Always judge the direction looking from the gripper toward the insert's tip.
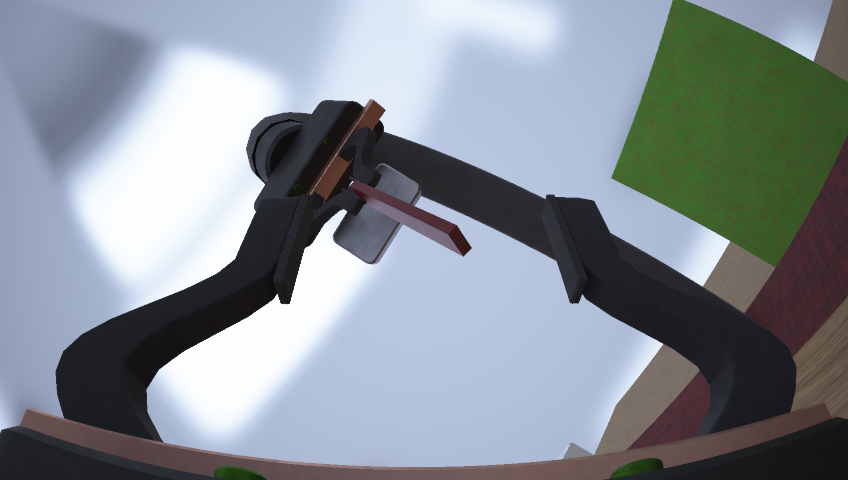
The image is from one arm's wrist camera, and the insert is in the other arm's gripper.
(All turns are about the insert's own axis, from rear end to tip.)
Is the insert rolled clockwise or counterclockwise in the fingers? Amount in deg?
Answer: 15 degrees counterclockwise

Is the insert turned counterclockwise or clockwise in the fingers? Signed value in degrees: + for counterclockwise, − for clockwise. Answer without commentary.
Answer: 15
